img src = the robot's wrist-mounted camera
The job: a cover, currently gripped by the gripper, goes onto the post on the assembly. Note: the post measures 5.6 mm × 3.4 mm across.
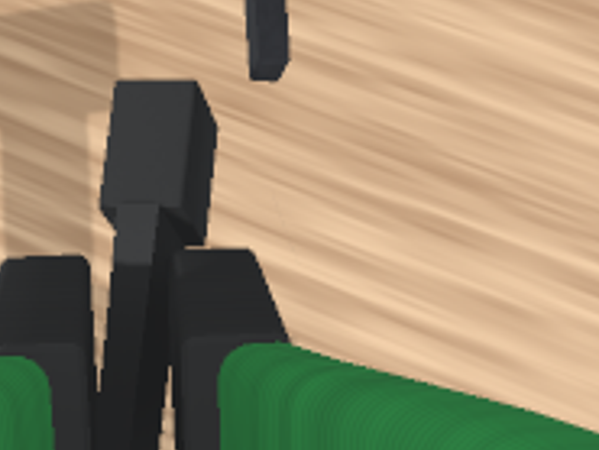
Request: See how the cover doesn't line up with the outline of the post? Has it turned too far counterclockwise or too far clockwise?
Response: counterclockwise
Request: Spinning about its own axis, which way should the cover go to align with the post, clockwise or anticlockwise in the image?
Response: It should go clockwise.
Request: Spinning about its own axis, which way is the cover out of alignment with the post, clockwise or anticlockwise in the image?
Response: It's out anticlockwise.
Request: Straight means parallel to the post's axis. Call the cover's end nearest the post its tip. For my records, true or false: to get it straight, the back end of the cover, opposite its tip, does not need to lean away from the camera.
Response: False
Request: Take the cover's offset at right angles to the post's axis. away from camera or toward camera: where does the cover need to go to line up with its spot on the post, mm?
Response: away from camera, 2.9 mm
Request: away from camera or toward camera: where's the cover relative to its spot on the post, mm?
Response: toward camera, 2.9 mm
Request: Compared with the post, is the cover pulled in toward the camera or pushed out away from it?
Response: Pulled in
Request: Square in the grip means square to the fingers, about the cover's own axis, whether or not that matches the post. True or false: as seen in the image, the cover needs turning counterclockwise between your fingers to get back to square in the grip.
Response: False
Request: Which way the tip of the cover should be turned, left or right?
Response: It should be turned to the left.
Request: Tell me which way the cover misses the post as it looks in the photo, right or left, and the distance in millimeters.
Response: Left, 10.7 millimeters
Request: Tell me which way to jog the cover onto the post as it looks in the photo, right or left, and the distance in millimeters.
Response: Right, 10.7 millimeters
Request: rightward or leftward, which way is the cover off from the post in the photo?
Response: leftward
